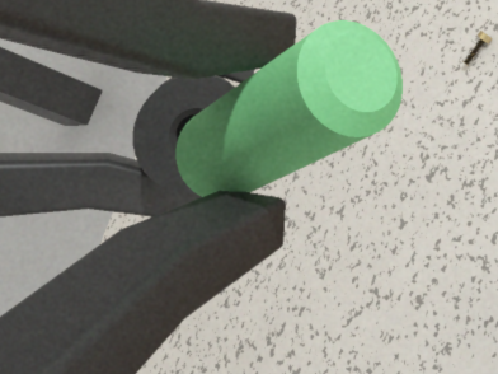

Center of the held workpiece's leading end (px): [182, 177]
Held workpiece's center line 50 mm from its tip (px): [355, 75]
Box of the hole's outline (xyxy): [175, 114, 214, 151]
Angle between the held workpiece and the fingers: 63°
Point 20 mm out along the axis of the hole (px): [195, 147]
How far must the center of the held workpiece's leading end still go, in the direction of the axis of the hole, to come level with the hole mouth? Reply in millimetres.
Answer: Can't tell exactly from nearly end-on: about 3 to 18 mm. A look from the side would help.
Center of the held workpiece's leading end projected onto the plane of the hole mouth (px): [183, 170]
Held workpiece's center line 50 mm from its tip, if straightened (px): [175, 263]
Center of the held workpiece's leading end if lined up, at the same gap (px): [195, 137]
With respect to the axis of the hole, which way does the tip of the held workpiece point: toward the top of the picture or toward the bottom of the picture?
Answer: Down
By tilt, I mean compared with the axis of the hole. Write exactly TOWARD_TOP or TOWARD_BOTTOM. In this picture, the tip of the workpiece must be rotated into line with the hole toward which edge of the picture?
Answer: TOWARD_TOP
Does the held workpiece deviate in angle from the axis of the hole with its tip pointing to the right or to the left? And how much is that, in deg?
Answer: Left, 19°
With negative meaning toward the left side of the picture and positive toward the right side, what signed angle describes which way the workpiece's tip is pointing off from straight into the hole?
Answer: -19°
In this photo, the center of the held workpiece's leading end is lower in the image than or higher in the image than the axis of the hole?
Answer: Lower
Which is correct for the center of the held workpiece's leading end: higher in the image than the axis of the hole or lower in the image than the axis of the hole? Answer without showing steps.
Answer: Lower
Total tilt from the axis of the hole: 27°
